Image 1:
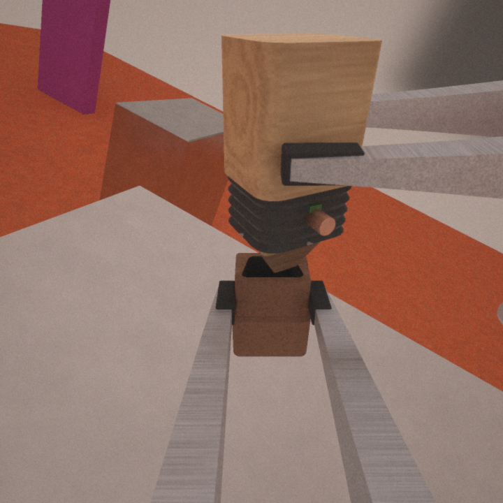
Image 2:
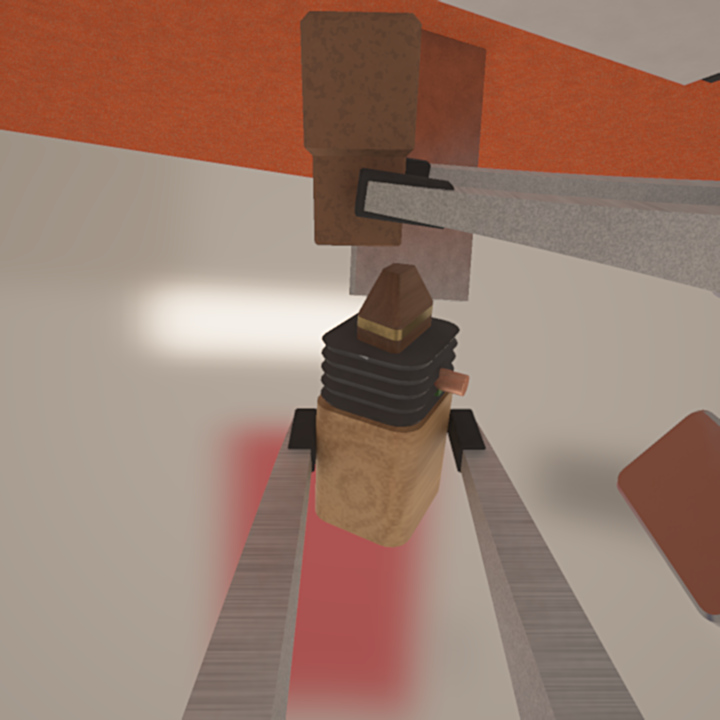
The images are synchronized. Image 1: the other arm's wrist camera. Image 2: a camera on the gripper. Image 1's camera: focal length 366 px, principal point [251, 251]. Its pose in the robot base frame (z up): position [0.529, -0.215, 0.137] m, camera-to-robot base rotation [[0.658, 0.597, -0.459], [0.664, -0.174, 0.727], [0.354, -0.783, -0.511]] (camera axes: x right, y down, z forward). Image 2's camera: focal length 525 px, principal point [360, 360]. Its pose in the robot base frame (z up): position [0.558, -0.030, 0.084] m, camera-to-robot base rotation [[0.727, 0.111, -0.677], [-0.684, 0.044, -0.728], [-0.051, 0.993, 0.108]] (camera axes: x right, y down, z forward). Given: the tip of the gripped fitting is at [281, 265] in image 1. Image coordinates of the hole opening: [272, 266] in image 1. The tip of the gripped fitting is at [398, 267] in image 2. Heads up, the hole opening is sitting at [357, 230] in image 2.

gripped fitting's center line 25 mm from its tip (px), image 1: [287, 195]
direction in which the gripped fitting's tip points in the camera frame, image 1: [-0.02, 0.83, 0.55]
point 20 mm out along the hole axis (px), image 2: [356, 315]
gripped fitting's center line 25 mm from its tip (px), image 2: [390, 368]
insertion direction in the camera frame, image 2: [0.02, -0.89, -0.45]
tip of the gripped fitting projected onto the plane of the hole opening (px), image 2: [400, 234]
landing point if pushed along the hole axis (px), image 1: [280, 282]

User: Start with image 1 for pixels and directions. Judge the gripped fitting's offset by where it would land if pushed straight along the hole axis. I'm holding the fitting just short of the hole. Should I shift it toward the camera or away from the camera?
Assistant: I should shift it away from the camera.

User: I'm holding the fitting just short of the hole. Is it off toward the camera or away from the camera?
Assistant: It's off toward the camera.

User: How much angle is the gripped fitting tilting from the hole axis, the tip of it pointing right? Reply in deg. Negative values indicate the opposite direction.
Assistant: -1

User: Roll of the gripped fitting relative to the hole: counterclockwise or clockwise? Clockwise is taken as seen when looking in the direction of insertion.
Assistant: counterclockwise

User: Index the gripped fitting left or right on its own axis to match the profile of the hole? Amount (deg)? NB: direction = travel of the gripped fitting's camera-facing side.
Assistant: 28° left

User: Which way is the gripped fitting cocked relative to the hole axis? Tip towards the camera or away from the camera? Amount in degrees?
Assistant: 2° towards

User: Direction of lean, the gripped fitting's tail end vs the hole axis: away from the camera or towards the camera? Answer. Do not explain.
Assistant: away
